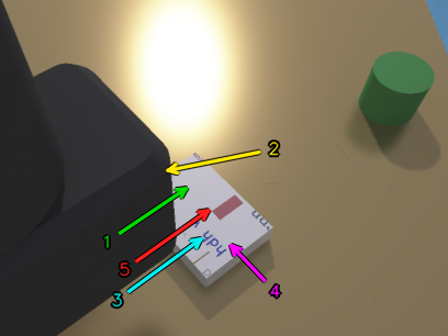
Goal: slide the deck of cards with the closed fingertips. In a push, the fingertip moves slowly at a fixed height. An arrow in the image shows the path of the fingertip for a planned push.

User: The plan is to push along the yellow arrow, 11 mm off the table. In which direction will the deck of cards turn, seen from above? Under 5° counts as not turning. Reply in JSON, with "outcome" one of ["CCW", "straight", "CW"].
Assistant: {"outcome": "CCW"}
